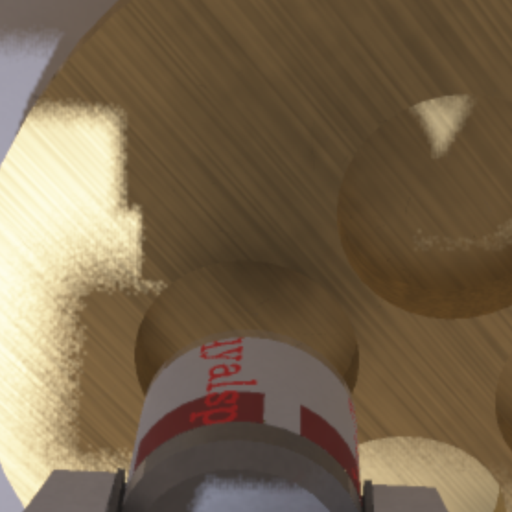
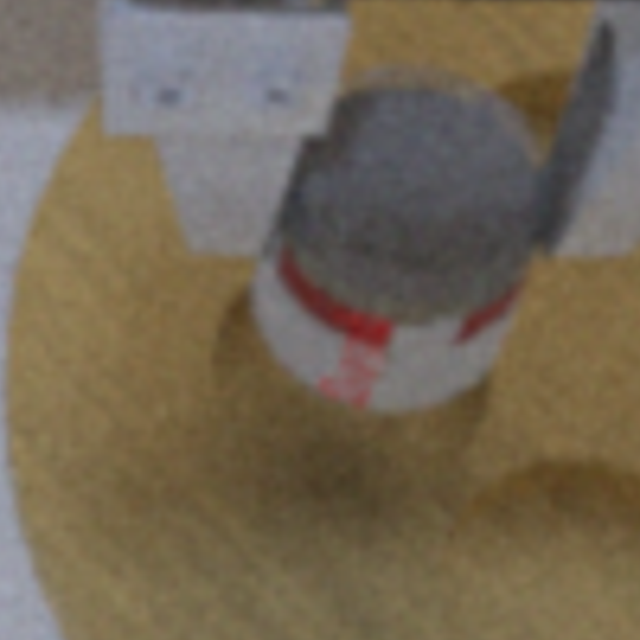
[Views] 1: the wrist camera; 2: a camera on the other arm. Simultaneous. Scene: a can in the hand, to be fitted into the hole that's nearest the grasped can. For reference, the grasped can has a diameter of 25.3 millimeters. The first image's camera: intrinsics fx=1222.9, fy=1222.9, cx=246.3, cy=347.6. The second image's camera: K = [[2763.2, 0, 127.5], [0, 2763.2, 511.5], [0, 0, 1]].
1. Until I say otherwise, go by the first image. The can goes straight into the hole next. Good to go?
Yes. It's lined up and straight, so guide it straight in.
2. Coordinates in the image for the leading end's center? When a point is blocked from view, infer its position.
(249, 413)
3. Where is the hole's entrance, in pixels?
(246, 362)
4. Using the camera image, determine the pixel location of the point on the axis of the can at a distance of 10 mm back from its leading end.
(246, 461)
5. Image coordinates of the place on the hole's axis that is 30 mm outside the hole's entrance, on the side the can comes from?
(233, 503)
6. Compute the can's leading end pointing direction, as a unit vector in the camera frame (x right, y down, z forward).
[0.04, -0.49, 0.87]
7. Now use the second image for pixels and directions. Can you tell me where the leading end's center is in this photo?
(377, 312)
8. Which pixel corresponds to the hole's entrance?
(352, 367)
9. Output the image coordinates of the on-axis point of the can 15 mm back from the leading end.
(399, 235)
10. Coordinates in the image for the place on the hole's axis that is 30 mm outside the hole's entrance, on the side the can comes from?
(392, 218)
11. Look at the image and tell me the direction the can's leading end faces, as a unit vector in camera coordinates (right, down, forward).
[-0.06, 0.41, 0.91]
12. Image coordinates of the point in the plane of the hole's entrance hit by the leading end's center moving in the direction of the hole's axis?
(361, 367)
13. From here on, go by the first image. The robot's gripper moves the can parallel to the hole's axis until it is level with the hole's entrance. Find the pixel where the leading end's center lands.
(253, 363)
